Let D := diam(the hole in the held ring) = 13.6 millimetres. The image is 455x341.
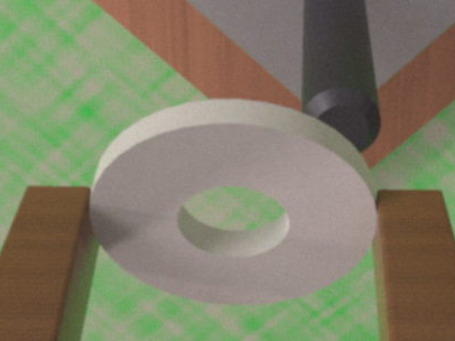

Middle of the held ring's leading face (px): (234, 196)
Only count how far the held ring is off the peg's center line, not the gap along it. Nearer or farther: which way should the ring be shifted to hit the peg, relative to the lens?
Farther
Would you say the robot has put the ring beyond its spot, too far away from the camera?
No
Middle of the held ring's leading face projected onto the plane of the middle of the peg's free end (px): (248, 88)
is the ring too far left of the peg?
yes
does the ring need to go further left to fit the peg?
no
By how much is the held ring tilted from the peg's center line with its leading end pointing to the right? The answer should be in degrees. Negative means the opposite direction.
-1
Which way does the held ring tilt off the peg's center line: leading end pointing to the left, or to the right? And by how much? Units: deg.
Left, 1 degree
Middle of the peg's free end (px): (341, 129)
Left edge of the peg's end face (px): (313, 128)
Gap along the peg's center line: 28 mm
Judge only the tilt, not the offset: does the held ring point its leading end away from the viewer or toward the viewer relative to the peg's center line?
Toward
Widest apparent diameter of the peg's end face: 55 px
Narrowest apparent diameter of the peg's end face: 47 px
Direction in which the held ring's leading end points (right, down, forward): [0.02, -0.63, 0.77]
